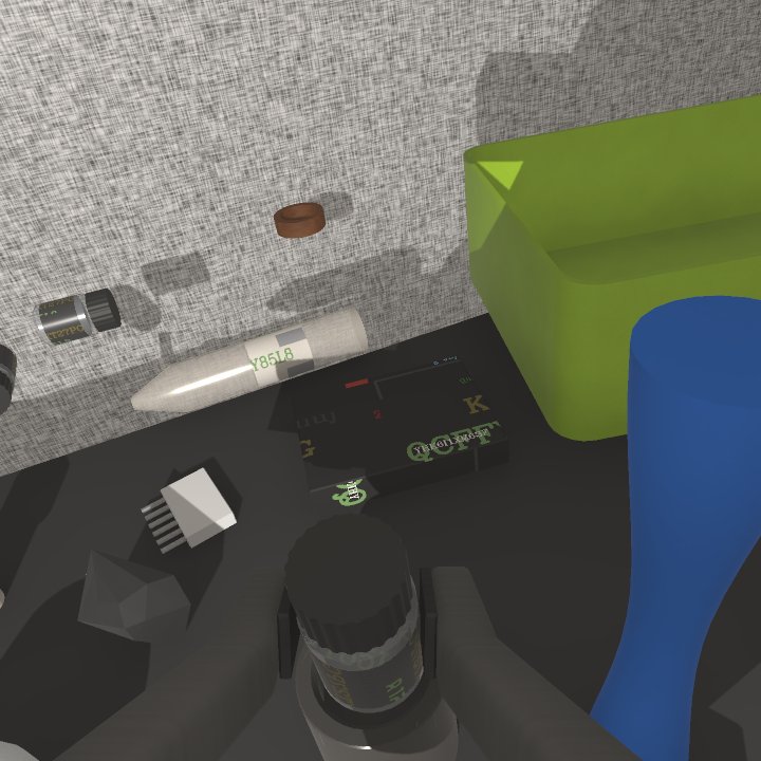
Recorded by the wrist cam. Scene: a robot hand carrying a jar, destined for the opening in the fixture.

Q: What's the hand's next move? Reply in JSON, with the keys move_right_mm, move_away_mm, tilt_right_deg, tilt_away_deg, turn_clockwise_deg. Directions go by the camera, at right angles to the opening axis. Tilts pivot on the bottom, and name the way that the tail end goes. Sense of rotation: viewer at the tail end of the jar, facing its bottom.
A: {"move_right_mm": -0.8, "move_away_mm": 0.3, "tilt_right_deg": 1, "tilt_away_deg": 5, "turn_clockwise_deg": 0}

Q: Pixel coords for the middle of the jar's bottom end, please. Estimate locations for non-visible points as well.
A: (373, 659)

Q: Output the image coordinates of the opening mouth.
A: (370, 665)

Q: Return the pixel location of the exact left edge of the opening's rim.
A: (317, 683)

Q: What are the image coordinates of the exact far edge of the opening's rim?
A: (358, 617)

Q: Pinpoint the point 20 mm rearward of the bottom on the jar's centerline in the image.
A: (361, 619)

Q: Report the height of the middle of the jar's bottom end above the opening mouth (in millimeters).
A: 2.9

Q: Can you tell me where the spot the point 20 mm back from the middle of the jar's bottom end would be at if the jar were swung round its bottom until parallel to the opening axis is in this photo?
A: (360, 611)

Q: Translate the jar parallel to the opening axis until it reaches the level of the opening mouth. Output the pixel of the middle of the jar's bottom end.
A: (374, 665)

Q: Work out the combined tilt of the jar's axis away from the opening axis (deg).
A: 5
